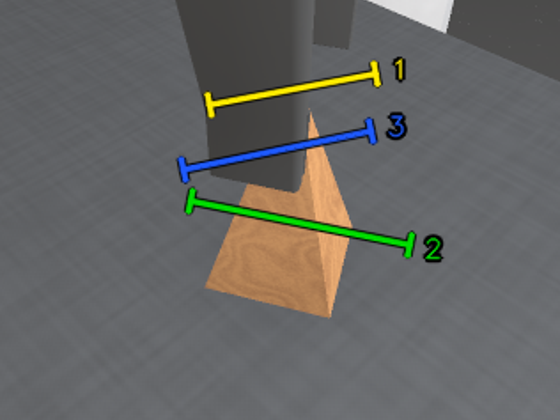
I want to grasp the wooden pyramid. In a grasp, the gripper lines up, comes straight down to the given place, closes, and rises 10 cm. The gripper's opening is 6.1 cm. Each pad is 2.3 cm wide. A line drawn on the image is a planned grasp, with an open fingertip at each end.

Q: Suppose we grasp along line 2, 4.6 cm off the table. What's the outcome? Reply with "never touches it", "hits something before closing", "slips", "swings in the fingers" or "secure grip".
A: never touches it
